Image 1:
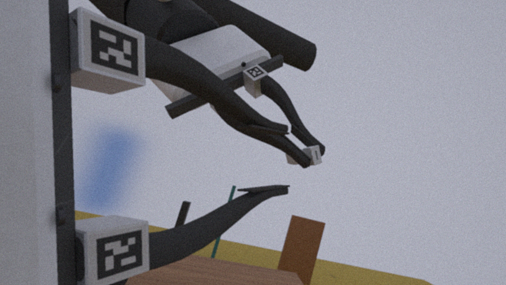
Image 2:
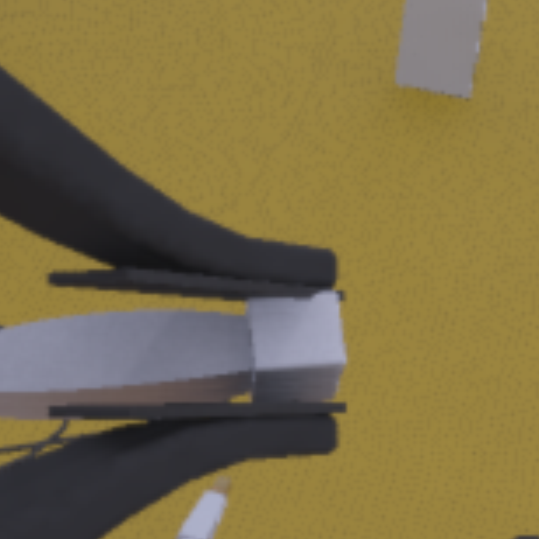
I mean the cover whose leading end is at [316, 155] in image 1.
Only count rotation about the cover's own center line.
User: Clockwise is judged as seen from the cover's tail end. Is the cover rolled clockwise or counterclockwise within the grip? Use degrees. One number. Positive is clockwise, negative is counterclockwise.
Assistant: -18.3
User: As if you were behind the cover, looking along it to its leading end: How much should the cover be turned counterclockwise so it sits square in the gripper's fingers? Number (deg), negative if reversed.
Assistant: -18.3
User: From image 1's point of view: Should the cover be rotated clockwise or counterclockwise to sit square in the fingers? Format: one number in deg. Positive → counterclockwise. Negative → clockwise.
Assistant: 18.3
